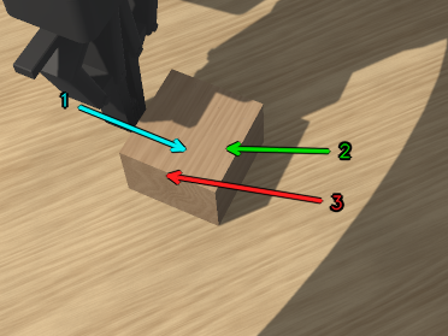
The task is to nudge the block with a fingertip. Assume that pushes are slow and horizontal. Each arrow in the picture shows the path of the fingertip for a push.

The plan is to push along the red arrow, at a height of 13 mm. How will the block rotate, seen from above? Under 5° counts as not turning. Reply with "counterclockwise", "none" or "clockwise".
clockwise

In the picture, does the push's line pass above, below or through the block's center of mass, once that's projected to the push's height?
Below it

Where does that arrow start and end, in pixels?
From (320, 200) to (169, 175)
